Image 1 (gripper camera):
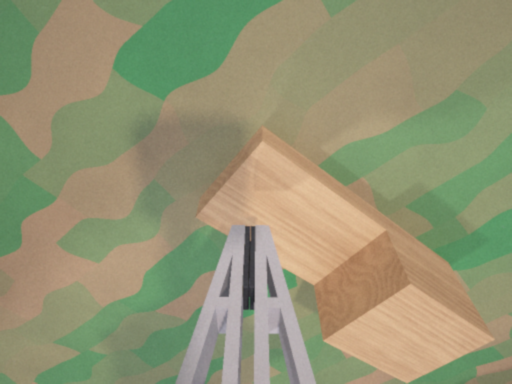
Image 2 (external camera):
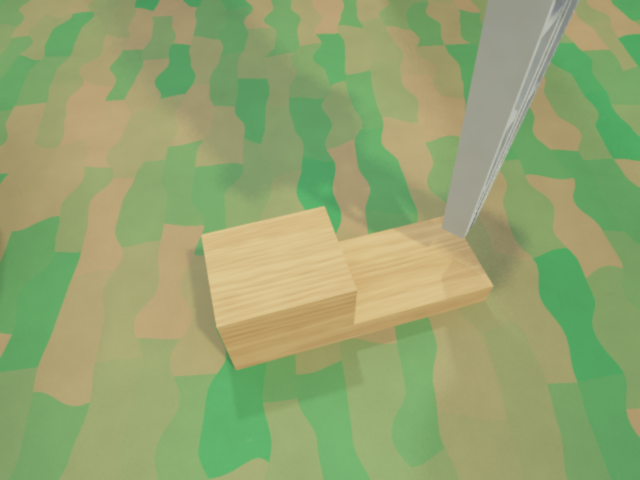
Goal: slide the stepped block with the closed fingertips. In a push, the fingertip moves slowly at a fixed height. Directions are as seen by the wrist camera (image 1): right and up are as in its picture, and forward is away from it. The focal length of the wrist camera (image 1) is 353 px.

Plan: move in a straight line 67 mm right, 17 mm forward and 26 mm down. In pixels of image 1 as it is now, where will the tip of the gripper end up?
(432, 300)

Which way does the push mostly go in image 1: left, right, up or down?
right

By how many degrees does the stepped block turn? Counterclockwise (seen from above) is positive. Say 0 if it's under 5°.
-24

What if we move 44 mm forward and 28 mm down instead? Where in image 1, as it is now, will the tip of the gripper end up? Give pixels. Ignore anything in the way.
(252, 286)

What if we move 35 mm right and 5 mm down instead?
(360, 252)

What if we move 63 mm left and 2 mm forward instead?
(56, 236)

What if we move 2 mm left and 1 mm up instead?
(243, 234)

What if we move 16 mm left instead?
(199, 236)
